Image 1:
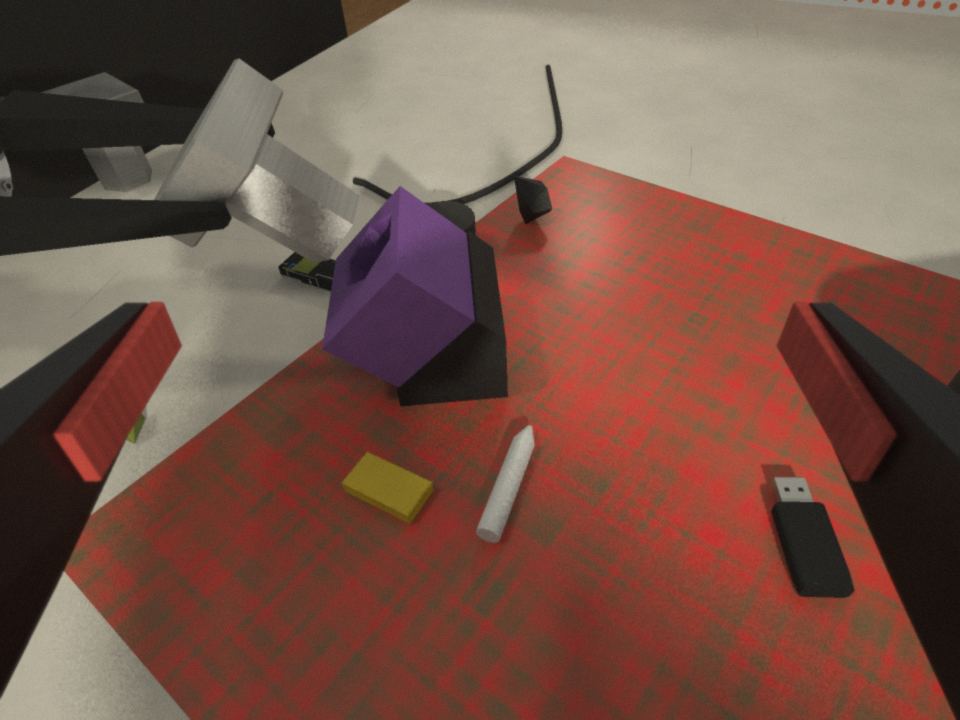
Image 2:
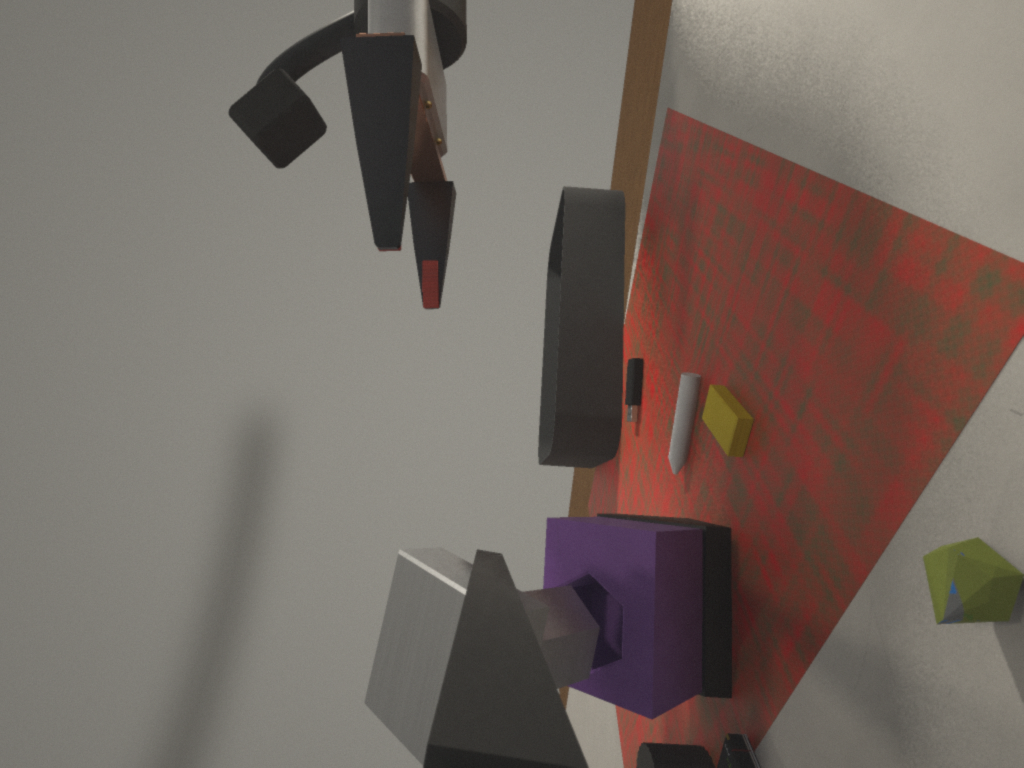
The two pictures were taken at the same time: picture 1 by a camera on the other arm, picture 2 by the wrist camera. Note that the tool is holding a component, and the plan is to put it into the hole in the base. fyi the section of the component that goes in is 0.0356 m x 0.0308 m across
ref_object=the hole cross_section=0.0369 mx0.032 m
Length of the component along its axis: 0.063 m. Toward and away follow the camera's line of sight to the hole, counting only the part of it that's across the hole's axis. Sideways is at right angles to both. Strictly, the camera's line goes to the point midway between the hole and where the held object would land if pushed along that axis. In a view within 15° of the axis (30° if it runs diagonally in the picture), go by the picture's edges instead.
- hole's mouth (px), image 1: (367, 250)
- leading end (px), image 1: (336, 229)
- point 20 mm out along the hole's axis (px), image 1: (327, 225)
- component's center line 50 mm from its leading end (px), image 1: (223, 160)
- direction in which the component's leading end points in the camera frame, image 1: [0.73, 0.42, 0.54]
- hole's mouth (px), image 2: (585, 622)
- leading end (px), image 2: (560, 633)
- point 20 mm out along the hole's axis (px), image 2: (553, 630)
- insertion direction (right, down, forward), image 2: [0.68, 0.17, 0.71]
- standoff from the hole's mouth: 15.8 mm
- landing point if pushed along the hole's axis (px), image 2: (585, 626)
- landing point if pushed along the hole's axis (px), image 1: (367, 249)
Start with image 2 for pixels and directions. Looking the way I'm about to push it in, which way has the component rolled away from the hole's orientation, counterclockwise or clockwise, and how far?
Clockwise, 11°.
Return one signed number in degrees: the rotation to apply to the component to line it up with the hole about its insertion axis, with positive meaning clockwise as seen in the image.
-11
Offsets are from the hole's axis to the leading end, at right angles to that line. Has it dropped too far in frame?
Yes
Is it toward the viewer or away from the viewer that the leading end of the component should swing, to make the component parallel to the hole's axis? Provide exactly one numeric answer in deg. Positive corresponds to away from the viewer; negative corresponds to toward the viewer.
-1
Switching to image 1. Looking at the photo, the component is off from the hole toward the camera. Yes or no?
No
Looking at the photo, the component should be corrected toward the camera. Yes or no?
Yes
